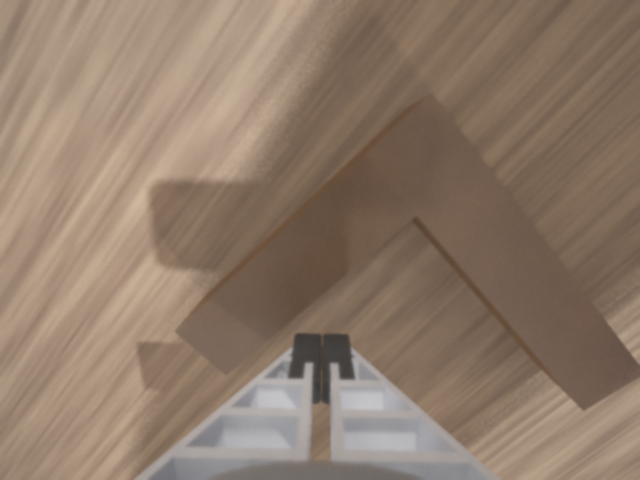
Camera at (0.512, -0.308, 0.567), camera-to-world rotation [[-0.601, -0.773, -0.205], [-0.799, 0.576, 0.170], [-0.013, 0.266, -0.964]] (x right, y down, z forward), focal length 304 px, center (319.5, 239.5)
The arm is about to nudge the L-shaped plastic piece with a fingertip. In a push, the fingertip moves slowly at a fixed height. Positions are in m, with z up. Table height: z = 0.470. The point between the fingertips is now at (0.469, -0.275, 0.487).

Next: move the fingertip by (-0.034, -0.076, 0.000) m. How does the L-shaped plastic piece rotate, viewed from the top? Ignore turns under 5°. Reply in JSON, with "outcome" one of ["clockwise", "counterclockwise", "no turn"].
{"outcome": "counterclockwise"}
